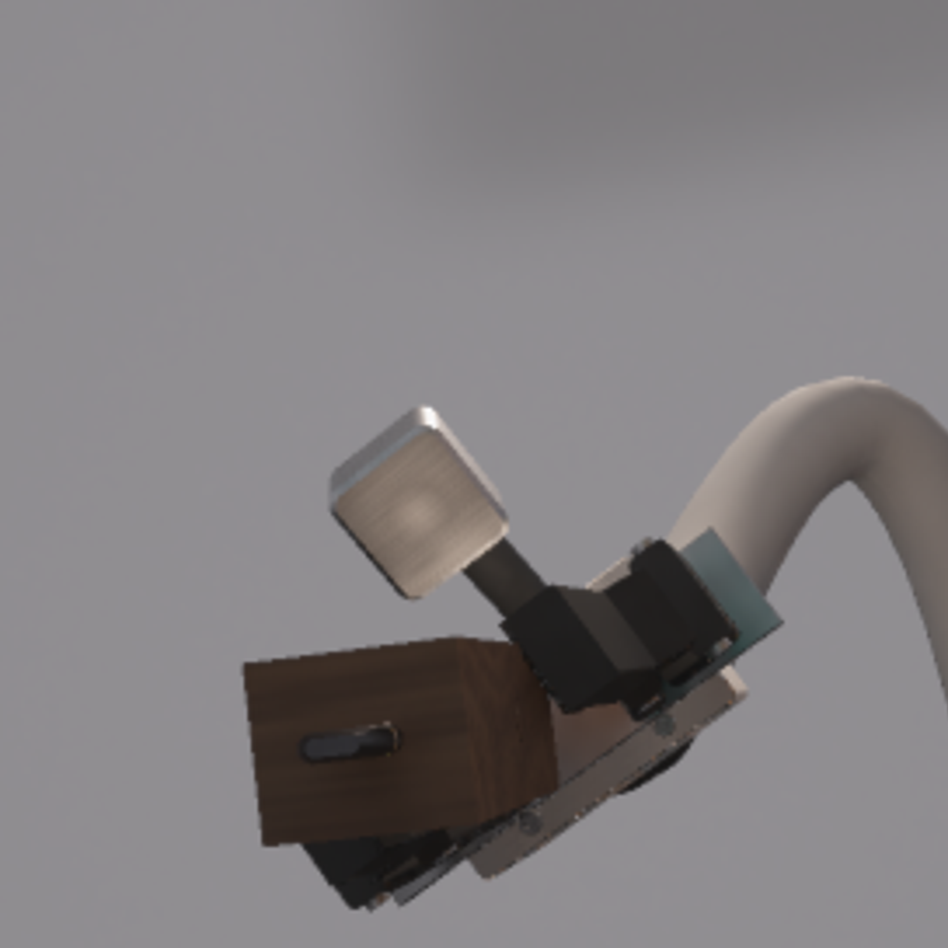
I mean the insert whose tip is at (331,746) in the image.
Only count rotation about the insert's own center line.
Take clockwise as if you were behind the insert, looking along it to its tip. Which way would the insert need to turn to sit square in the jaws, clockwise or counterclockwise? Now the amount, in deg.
clockwise, 30 deg
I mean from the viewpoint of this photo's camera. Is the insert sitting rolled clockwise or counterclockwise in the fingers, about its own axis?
clockwise
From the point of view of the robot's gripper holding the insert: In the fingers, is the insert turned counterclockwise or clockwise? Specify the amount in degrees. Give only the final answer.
counterclockwise, 30 deg
